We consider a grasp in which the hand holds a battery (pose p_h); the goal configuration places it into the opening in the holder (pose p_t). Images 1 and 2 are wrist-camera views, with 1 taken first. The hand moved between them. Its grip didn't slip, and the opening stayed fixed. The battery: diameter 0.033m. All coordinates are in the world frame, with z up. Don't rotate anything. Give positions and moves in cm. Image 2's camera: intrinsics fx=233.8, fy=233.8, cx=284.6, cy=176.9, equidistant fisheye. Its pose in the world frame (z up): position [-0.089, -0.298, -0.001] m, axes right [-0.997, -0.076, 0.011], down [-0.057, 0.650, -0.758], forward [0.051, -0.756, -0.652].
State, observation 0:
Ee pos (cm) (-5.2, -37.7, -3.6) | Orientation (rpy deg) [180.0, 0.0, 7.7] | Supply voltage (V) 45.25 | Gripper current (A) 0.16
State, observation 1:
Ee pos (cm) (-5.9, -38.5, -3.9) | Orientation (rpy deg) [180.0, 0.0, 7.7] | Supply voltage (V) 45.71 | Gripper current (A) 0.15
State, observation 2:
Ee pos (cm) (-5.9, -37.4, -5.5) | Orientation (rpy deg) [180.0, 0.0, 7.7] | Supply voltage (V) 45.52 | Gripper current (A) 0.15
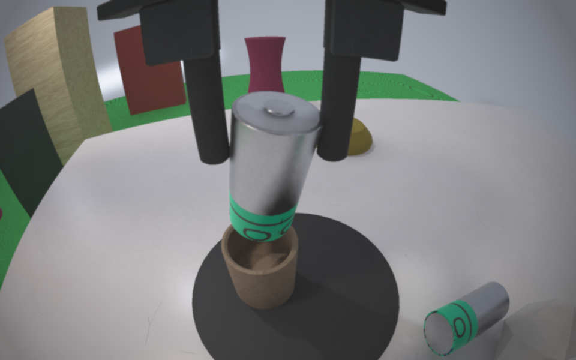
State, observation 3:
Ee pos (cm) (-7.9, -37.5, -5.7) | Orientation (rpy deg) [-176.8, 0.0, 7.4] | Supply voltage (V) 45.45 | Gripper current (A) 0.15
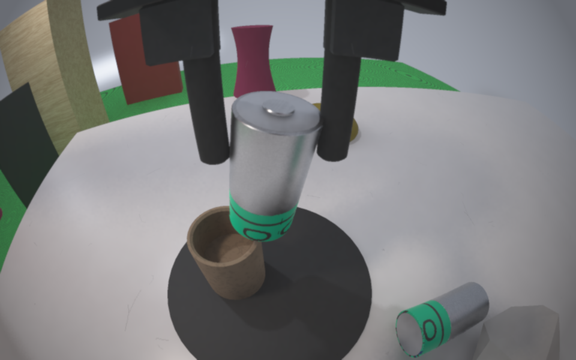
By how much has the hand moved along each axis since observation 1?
(-2.0, 1.0, -1.8)
